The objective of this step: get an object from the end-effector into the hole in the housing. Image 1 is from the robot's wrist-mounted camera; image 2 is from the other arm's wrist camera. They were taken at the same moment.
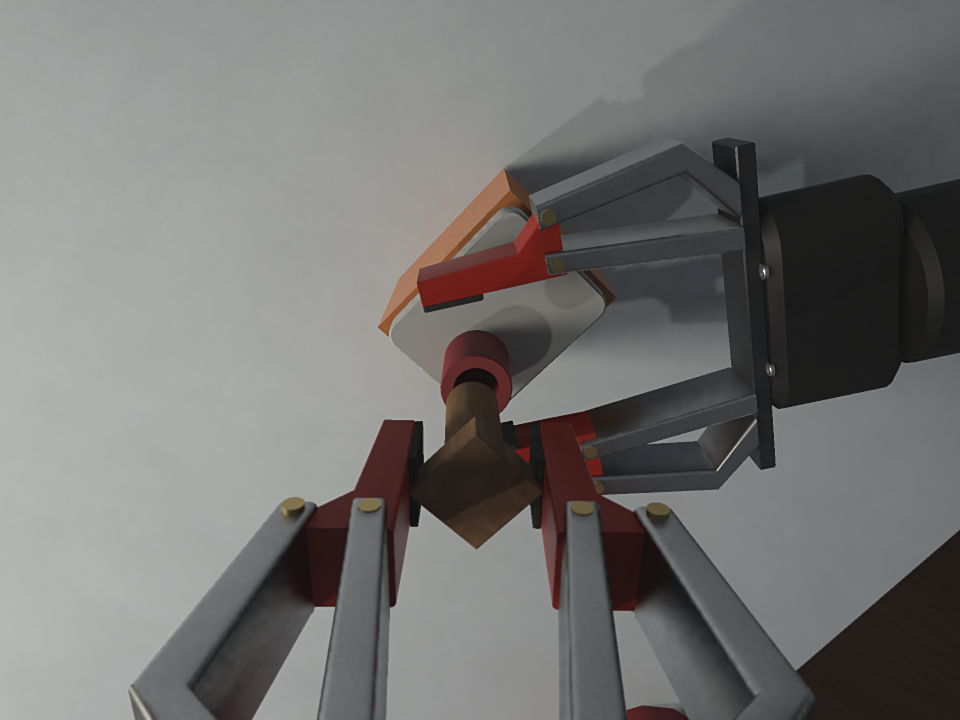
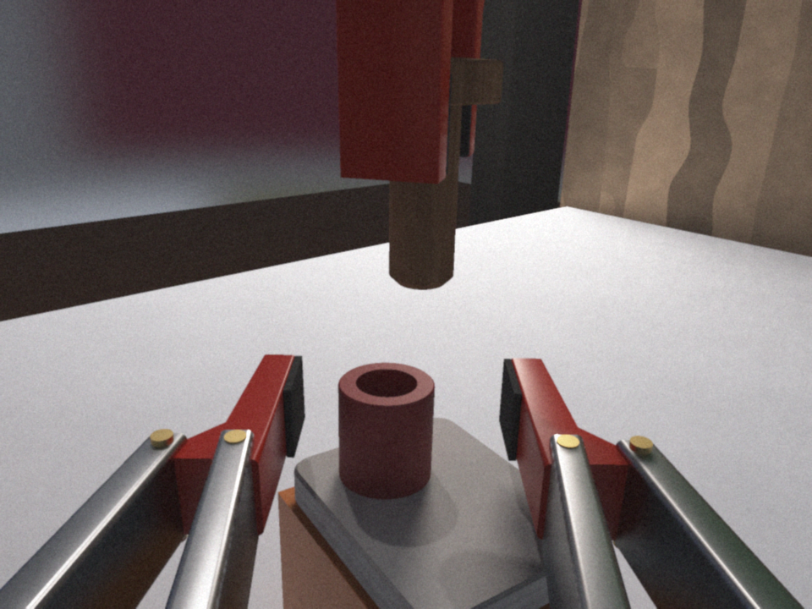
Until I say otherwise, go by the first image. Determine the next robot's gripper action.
Shift the object 1.3 mm to the right and 7.7 mm further from the camera. Then slide it straight in.
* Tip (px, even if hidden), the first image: (471, 402)
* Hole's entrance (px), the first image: (476, 389)
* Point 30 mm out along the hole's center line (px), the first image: (475, 429)
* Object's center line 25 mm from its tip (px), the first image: (473, 442)
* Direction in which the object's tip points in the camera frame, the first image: [-0.03, -0.37, 0.93]
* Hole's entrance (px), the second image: (386, 382)
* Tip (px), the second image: (421, 281)
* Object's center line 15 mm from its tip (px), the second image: (422, 220)
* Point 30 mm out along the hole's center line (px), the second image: (388, 269)
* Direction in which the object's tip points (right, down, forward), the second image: [-0.02, 0.93, 0.38]
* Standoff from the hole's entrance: 27.5 mm
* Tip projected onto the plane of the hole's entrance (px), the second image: (417, 384)
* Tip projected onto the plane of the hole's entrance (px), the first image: (473, 368)
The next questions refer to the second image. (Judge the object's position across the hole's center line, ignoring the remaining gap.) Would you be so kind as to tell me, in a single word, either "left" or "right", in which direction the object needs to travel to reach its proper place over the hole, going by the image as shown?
left
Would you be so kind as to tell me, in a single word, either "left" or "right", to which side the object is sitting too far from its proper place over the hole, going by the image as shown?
right
